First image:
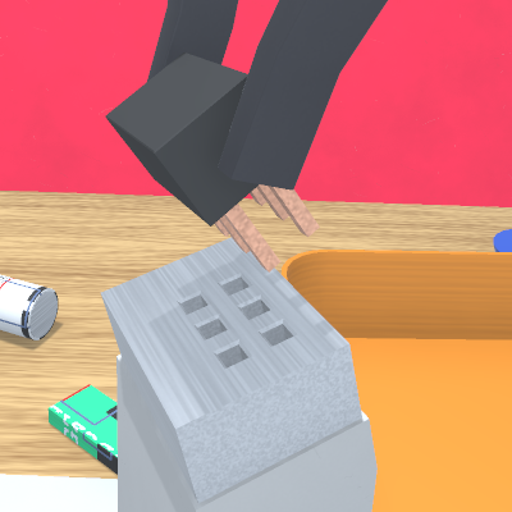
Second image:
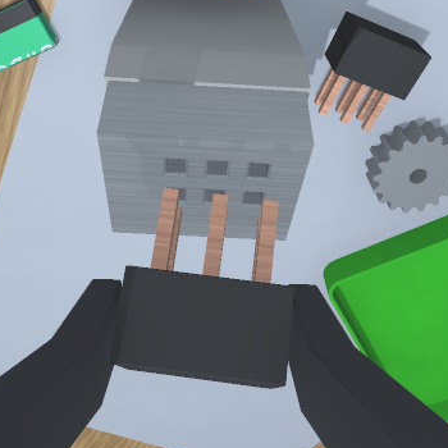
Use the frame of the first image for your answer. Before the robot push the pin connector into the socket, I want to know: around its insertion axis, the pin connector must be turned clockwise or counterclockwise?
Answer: Clockwise

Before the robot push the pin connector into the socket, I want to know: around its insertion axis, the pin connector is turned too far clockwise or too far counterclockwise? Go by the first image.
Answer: Too far counterclockwise

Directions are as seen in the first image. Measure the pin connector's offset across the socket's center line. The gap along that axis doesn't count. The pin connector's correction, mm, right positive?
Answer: -12.8 mm

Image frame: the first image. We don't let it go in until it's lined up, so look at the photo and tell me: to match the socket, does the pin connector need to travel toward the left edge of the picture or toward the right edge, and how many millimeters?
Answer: Toward the left edge, 12.8 mm

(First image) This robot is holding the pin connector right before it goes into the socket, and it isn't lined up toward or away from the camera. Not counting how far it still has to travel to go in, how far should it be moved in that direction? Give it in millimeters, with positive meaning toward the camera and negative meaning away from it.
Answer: +3.8 mm

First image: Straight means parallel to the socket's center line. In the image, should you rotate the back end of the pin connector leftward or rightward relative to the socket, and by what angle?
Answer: Rightward, 21°

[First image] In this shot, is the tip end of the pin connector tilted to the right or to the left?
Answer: It's tilted to the right.
